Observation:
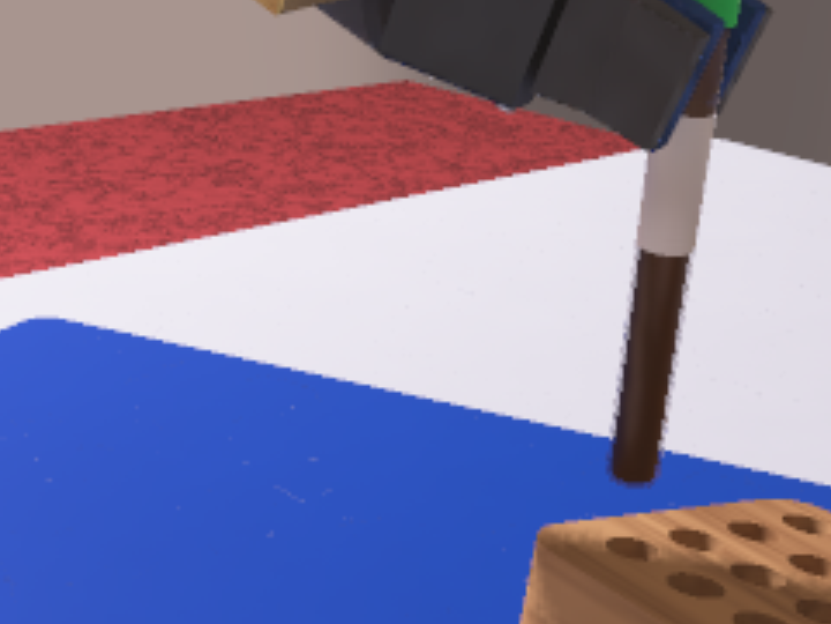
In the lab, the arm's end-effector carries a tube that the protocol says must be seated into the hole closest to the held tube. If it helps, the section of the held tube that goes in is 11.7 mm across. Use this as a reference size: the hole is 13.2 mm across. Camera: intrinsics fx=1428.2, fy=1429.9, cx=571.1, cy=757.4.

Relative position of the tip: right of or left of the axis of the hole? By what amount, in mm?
4.0 mm left

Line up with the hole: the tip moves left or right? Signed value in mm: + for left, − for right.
-4.0

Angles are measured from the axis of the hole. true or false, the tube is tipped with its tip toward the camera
false

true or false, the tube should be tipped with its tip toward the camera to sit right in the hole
true

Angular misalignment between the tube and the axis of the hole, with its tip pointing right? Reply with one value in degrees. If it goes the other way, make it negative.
4
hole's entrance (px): [634, 548]
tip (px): [631, 477]
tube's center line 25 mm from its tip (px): [647, 370]
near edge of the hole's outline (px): [631, 559]
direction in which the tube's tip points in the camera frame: [-0.10, 0.77, 0.63]
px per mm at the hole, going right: 4.5
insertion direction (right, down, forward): [-0.19, 0.85, 0.48]
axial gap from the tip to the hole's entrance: 15.3 mm
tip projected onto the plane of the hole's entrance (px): [617, 541]
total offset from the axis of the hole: 4.5 mm
